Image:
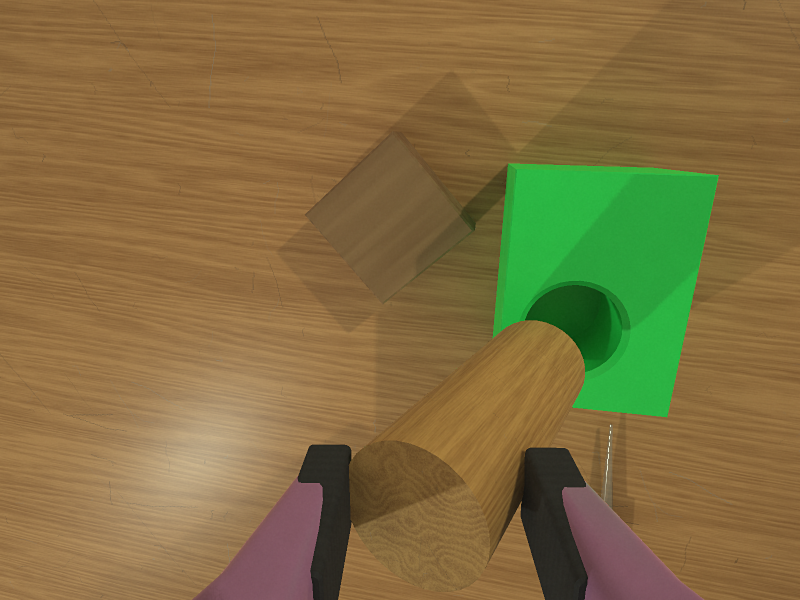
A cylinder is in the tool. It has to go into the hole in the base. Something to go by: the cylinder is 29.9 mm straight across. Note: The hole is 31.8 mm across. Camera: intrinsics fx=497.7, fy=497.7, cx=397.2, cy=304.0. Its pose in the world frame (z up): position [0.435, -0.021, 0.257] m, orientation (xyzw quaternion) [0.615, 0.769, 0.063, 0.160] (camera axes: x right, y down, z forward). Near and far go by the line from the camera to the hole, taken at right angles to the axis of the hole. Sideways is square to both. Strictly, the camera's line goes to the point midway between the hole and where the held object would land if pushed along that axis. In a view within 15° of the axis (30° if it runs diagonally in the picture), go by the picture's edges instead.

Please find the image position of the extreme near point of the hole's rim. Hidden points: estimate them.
(558, 289)

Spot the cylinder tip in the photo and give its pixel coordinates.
(534, 366)

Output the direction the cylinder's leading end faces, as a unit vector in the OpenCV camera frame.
[0.51, -0.24, 0.83]

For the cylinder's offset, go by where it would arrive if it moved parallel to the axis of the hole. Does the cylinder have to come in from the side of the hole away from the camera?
Yes

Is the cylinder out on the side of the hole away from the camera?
Yes

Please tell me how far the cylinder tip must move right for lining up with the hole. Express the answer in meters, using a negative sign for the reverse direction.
0.015

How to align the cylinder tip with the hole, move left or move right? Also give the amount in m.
0.015 m right

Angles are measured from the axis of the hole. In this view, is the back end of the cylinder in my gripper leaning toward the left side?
Yes

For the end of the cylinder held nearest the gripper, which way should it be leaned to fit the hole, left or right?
right

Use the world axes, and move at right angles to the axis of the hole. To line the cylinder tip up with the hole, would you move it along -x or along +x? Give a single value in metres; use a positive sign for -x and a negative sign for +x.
0.009

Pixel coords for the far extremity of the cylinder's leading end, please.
(547, 411)

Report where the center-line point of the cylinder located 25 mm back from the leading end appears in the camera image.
(508, 398)

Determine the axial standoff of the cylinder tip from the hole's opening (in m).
0.016

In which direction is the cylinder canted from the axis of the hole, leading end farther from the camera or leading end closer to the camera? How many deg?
9° farther

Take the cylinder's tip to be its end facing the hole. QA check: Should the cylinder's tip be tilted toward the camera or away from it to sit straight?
The tip should be tilted 9° toward the camera.

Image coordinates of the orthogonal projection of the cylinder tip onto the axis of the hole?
(581, 350)

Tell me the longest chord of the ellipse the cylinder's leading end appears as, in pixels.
100

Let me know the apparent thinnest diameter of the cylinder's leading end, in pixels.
86

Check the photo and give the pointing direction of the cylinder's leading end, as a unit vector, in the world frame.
[-0.05, 0.35, -0.93]

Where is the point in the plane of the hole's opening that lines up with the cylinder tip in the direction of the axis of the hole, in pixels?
(530, 347)

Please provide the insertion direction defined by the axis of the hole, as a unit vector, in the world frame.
[0.00, 0.00, -1.00]
